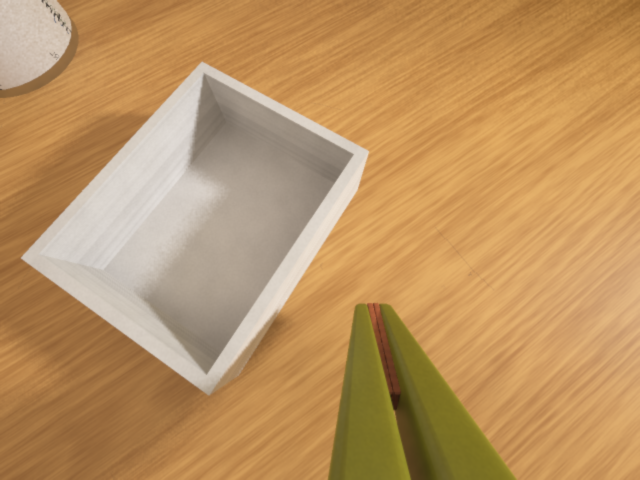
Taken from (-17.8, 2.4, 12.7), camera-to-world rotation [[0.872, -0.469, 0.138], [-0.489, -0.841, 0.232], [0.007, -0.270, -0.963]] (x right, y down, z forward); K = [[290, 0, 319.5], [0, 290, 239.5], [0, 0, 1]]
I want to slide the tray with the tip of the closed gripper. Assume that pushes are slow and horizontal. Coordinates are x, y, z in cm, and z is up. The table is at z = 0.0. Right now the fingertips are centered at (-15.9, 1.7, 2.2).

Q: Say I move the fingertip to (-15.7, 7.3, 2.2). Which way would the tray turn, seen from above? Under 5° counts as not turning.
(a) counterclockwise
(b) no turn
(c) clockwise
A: a

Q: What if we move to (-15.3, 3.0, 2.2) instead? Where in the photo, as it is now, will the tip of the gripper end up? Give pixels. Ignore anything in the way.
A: (368, 269)

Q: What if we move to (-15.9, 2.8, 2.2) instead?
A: (356, 284)

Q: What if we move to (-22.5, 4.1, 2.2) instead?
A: (170, 344)
